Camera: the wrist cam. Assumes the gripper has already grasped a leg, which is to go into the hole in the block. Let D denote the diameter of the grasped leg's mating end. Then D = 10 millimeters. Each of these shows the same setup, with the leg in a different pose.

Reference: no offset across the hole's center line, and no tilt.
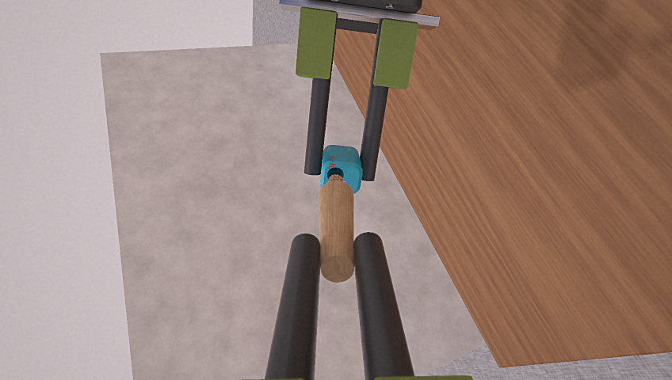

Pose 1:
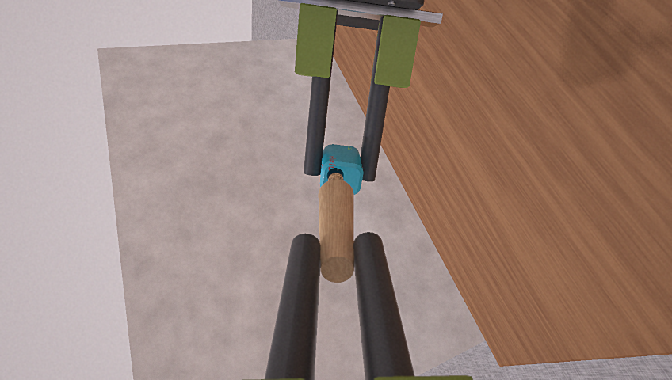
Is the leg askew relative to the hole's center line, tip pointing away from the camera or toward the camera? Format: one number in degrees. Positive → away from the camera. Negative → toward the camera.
0

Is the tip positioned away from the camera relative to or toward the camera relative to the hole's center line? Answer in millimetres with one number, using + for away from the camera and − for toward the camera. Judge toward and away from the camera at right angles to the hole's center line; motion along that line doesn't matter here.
-0.1

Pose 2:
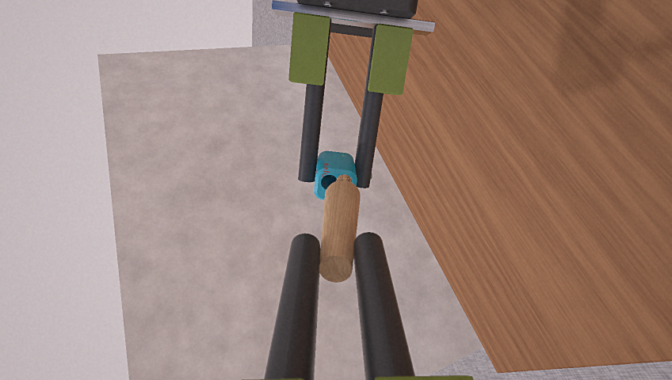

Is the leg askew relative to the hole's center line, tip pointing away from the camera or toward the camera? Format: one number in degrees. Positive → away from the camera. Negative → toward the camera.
0

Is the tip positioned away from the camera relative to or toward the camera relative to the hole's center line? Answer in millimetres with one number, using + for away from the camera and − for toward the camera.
-3.2

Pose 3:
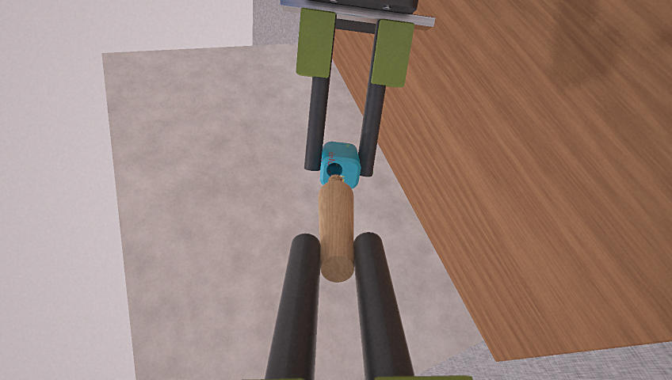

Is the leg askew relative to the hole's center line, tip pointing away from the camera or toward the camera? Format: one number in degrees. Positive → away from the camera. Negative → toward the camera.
0

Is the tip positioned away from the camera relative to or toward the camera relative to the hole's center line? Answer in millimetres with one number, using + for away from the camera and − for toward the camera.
0.0
